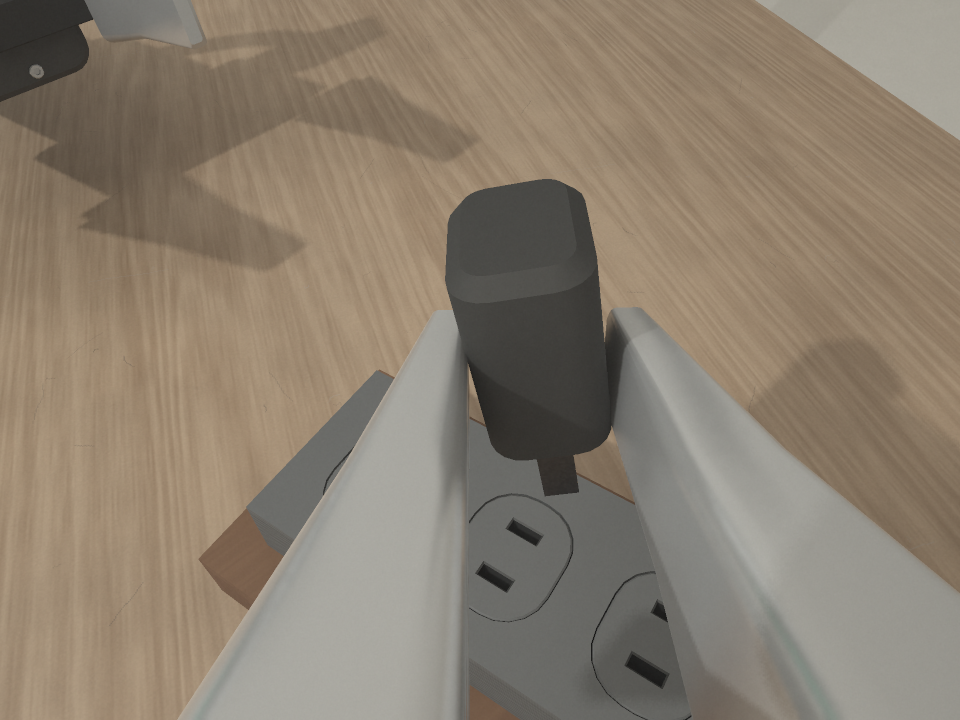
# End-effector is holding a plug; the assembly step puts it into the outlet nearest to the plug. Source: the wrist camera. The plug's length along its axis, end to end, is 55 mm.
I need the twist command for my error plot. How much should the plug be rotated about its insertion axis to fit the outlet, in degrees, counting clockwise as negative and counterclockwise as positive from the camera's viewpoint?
-34°

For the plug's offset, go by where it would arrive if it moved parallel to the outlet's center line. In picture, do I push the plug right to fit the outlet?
No

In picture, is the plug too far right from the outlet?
Yes

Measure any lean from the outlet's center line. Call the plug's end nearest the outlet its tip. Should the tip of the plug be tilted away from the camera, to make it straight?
Yes

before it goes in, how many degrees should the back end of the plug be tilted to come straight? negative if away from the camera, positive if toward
+4°

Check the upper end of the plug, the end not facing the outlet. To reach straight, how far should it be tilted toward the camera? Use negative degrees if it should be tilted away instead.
4°

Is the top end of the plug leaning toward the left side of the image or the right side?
Left side

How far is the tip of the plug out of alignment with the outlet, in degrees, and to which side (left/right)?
10 degrees, right

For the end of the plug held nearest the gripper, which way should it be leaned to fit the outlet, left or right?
right

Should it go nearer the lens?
Yes

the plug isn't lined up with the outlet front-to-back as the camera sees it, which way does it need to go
forward, toward the camera

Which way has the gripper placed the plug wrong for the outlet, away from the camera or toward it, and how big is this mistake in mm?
Away from the camera, 3.3 mm.
